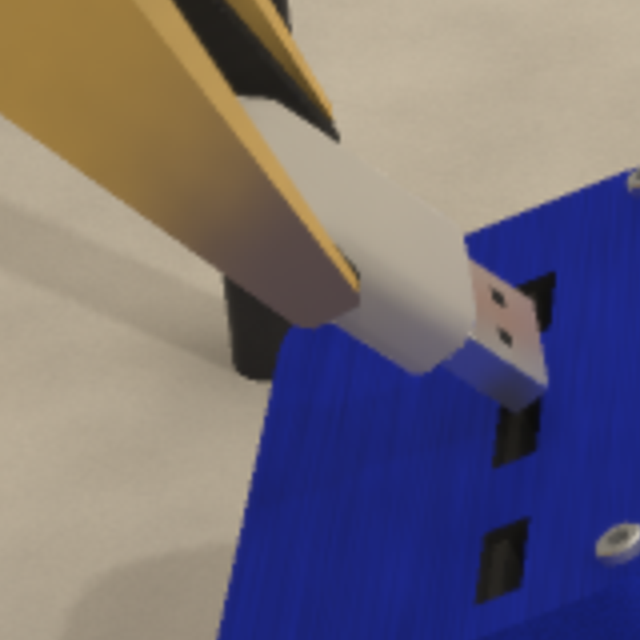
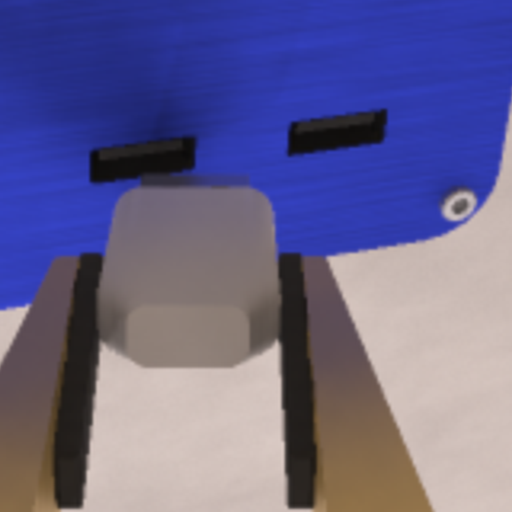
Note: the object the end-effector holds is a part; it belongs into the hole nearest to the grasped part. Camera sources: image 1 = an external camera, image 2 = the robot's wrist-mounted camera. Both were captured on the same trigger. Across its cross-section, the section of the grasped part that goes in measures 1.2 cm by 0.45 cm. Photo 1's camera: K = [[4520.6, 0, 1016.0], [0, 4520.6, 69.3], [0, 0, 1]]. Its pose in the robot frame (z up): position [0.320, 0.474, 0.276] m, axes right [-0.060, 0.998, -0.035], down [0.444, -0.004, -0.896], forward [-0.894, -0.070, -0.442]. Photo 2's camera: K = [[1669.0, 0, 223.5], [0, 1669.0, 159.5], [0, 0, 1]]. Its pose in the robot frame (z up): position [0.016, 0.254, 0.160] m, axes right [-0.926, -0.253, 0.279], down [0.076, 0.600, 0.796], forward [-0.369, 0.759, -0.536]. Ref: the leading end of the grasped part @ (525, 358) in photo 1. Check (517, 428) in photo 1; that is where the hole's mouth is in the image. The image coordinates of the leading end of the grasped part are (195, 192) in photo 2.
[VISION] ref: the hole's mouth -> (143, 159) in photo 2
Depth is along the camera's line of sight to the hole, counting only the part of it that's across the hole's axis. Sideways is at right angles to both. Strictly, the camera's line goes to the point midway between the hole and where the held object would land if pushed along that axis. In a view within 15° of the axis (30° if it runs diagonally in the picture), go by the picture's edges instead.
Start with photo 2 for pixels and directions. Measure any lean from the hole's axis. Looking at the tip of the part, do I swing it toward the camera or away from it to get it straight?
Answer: Toward

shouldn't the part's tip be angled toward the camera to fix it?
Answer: yes

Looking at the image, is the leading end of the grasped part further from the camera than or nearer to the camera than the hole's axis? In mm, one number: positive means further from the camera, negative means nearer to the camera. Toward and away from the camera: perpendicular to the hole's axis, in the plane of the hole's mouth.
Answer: 4

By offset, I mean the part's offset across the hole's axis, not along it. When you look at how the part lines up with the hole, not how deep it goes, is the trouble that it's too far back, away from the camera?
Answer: Yes

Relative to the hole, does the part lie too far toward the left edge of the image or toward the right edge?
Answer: It lies too far toward the right edge.

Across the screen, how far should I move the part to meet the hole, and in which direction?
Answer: 3 mm to the left

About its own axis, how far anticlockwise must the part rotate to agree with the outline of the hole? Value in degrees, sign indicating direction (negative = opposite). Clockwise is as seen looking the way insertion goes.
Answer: 0.0
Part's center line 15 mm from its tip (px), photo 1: (415, 285)
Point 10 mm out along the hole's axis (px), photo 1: (471, 344)
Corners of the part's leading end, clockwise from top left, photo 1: (500, 326), (534, 300), (551, 390), (516, 416)
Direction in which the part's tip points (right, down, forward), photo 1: [0.61, 0.49, 0.62]
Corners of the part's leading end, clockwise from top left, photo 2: (141, 173), (249, 173), (249, 212), (141, 212)
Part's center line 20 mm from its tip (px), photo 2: (192, 251)
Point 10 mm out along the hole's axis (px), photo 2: (169, 209)
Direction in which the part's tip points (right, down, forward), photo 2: [0.00, -0.27, 0.96]
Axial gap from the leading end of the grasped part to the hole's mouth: 4 mm
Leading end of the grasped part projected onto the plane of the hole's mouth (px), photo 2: (184, 172)
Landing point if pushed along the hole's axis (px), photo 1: (544, 392)

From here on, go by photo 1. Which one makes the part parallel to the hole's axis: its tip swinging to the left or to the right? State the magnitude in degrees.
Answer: Left, 22.1°

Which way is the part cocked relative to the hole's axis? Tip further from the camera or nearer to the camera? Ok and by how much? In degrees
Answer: Further, 13.6°

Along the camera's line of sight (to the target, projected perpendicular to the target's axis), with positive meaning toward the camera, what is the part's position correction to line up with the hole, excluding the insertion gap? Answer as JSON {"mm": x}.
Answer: {"mm": 4}
